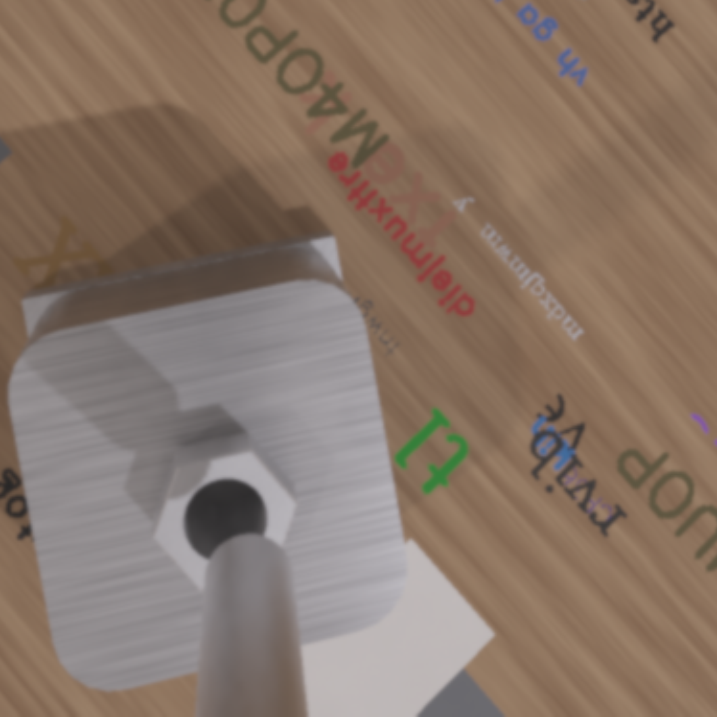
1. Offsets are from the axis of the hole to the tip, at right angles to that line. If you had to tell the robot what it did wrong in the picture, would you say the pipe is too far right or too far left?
I'd say it's too far right.
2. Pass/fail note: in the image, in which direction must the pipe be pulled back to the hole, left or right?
Left
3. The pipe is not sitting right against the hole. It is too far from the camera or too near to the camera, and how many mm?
Too far from the camera, by 2 mm.
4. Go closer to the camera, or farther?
Closer.
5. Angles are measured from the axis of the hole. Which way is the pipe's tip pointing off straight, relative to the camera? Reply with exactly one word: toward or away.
away
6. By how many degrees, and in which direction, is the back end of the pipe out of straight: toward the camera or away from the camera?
2°, toward the camera
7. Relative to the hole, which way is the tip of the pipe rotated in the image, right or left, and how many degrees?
Right, 3 degrees
